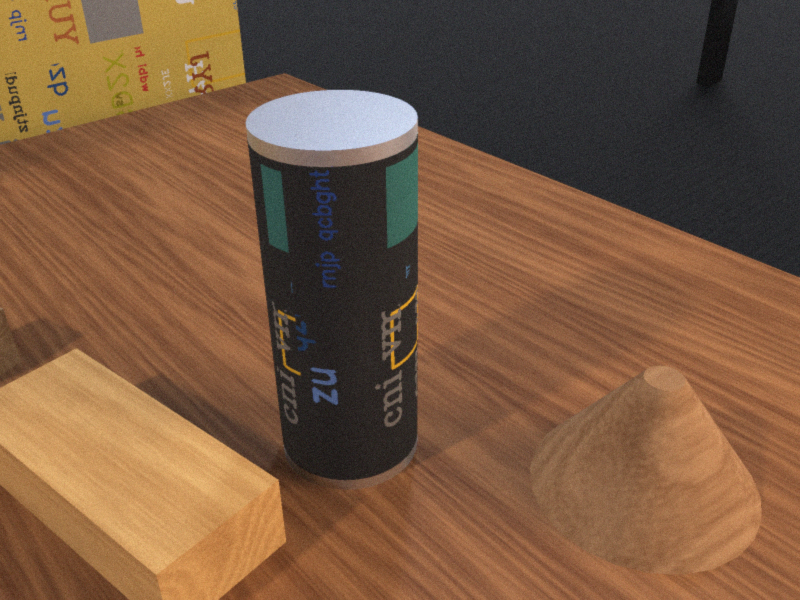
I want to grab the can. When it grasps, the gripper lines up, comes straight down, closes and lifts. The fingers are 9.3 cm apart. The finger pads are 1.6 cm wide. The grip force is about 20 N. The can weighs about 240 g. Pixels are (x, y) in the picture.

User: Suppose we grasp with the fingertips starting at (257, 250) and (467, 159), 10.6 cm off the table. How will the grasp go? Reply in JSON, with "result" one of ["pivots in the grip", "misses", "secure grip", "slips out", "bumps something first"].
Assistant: {"result": "secure grip"}
